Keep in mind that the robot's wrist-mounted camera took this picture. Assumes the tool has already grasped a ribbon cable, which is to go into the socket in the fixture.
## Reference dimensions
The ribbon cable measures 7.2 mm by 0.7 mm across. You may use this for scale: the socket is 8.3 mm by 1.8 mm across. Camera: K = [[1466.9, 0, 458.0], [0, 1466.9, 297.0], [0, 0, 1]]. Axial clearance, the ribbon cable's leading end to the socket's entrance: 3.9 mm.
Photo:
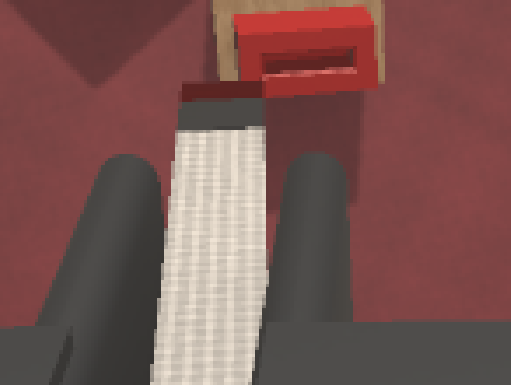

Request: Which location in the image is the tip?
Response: (223, 85)

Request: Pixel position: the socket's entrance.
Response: (309, 62)

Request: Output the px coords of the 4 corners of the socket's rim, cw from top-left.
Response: (263, 56), (353, 49), (354, 68), (265, 75)

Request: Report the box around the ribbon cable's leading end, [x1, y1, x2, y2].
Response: [181, 79, 264, 90]

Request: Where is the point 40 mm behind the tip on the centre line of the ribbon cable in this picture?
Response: (212, 323)

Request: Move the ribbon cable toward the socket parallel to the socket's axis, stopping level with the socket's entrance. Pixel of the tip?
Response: (220, 71)

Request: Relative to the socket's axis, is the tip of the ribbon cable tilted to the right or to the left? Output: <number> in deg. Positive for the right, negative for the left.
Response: 6

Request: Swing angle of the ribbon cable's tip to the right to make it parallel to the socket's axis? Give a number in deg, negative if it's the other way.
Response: -6

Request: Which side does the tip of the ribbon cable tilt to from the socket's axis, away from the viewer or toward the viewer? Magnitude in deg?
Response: Toward, 2°

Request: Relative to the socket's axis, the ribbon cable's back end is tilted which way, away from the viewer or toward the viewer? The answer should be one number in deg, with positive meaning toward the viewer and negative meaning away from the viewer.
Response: -2
